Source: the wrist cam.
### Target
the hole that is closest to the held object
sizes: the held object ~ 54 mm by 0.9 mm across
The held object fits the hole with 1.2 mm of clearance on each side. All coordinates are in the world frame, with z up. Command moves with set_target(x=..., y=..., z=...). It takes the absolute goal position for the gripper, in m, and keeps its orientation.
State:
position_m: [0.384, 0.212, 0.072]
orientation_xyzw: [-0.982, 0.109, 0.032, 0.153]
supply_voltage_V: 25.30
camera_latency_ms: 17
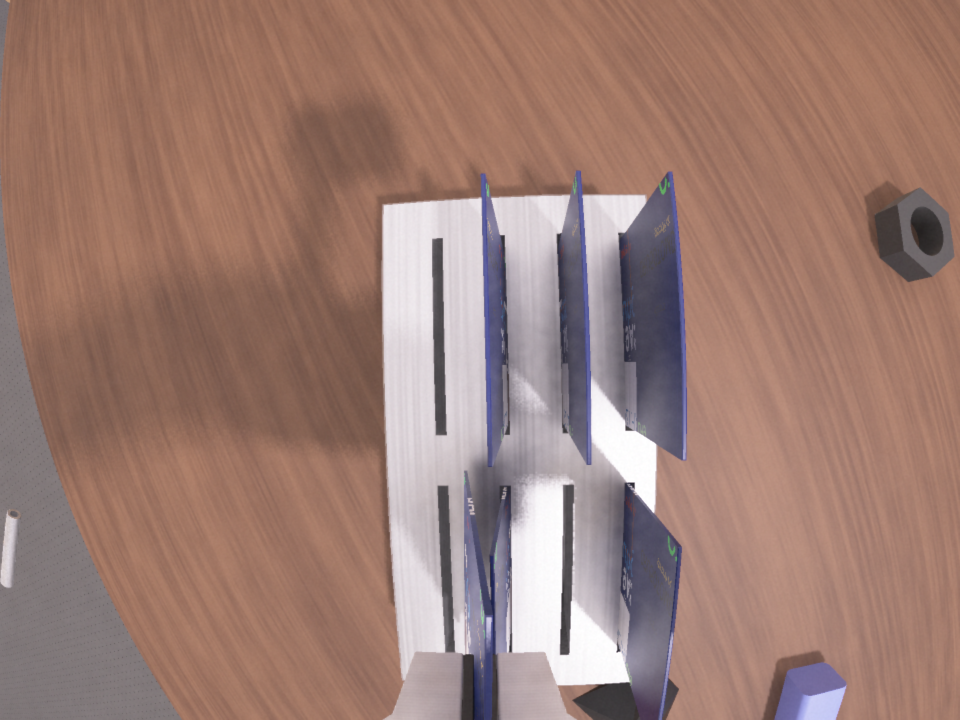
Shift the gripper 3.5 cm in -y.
set_target(x=0.384, y=0.177, z=0.072)
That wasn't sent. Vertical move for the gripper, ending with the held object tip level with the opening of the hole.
set_target(x=0.384, y=0.212, z=0.063)
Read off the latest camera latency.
17 ms
